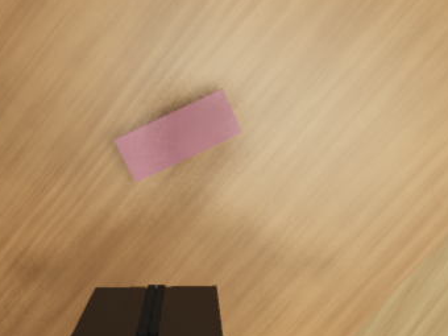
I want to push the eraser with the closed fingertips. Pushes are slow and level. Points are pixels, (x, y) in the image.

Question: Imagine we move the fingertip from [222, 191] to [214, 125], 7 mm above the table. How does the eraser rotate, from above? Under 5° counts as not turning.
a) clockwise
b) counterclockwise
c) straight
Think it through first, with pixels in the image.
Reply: In the image, it goes mostly up.
The center of mass is at [178, 135].
The push's line passes right of the center of mass.
Pushing up, right of the center of mass, turns it counterclockwise.
Answer: b
